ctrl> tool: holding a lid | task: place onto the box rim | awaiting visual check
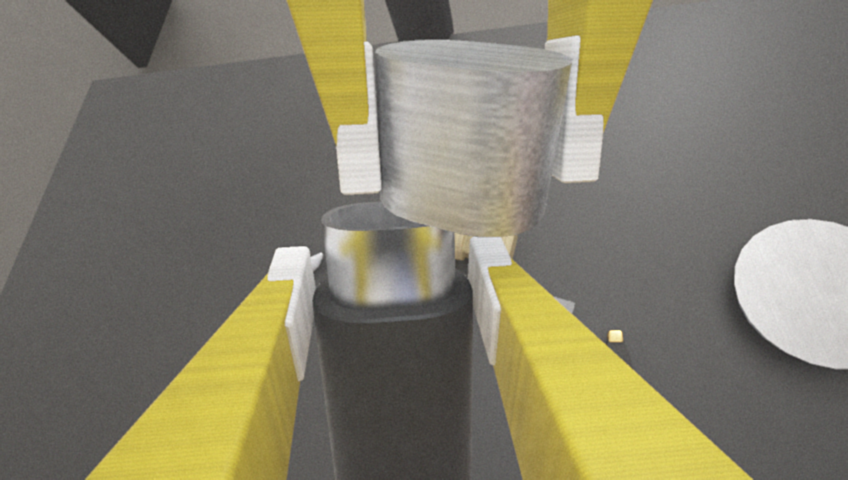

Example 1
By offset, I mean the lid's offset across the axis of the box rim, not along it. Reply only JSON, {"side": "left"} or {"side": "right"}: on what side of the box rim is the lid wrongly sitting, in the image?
{"side": "right"}
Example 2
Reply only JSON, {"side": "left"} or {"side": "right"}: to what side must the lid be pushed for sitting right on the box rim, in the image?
{"side": "left"}
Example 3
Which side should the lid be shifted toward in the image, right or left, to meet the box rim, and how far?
Left, 15.5 mm
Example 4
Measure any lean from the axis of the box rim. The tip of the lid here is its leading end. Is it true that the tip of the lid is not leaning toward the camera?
Yes
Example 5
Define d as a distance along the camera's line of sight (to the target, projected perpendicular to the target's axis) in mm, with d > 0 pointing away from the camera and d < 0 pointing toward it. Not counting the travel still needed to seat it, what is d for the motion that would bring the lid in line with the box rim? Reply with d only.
2.8
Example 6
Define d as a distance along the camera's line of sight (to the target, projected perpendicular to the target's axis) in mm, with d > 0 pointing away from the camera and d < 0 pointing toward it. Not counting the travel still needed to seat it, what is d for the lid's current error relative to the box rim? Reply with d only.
-2.8
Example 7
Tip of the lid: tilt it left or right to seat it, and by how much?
Right by 3°
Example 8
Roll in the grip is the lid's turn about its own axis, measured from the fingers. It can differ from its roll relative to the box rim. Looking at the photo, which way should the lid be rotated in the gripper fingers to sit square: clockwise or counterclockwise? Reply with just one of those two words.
counterclockwise
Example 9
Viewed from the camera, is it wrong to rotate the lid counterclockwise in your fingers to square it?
No
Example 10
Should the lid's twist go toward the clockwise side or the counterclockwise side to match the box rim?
counterclockwise
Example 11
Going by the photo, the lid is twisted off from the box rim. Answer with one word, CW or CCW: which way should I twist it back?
CCW
